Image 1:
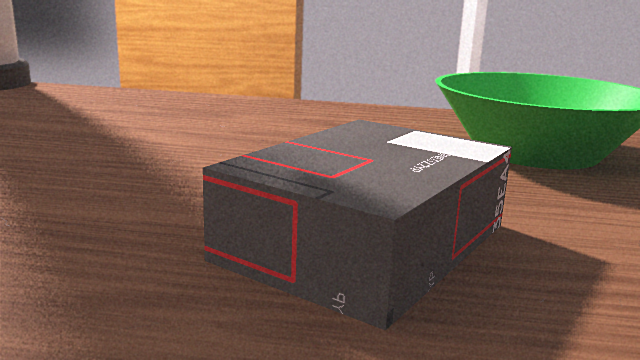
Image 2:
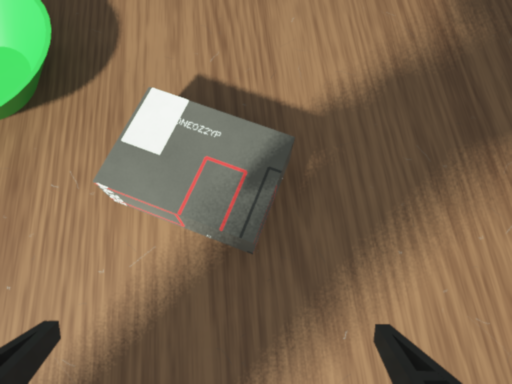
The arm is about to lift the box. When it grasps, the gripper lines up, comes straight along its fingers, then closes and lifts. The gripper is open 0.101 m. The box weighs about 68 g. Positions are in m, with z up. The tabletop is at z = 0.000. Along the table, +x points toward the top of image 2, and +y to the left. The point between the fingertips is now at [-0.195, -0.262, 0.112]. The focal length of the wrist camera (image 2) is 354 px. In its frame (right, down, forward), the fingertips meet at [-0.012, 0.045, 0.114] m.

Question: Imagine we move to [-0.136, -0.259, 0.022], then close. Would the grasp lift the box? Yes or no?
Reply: No

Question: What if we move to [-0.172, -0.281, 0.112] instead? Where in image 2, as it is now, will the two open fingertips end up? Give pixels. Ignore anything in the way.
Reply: [126, 258] and [419, 262]

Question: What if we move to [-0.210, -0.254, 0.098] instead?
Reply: [47, 376] and [340, 378]

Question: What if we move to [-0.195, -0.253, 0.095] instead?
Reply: [57, 329] and [332, 331]
